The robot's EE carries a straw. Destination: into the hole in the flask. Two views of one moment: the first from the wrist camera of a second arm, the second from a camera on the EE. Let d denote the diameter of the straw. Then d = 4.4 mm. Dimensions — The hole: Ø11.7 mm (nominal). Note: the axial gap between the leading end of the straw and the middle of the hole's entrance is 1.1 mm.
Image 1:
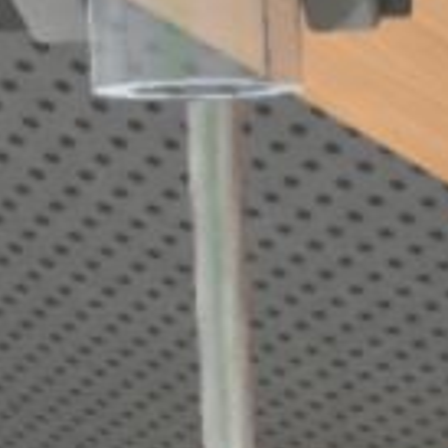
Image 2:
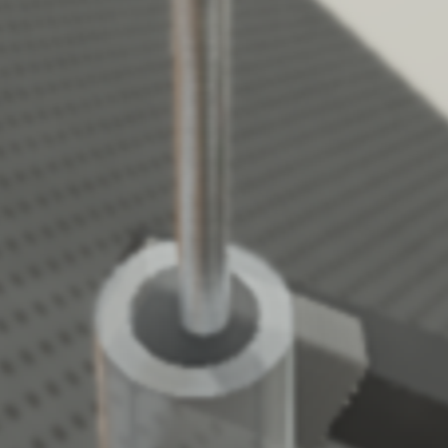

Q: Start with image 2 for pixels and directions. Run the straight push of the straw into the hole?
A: Yes. It's lined up and straight, so push it straight in.
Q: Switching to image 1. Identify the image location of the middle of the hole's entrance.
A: (200, 90)
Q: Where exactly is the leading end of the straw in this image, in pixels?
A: (213, 101)
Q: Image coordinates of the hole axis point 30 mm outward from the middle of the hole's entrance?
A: (218, 443)
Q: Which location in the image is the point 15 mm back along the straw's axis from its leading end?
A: (222, 281)
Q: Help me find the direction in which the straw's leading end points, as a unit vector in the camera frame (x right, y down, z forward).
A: [-0.03, -1.00, -0.09]
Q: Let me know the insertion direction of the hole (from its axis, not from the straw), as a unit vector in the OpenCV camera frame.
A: [-0.03, -1.00, -0.09]
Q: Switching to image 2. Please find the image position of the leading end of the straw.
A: (203, 313)
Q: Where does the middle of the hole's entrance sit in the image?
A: (194, 313)
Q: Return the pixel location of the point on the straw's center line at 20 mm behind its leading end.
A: (201, 119)
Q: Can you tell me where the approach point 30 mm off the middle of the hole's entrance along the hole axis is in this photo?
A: (190, 18)
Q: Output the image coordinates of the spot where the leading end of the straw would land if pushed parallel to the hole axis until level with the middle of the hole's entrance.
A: (203, 323)
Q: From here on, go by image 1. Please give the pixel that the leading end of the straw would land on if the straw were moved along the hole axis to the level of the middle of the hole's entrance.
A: (212, 88)
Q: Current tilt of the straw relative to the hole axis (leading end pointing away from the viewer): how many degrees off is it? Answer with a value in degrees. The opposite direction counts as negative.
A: 0.0
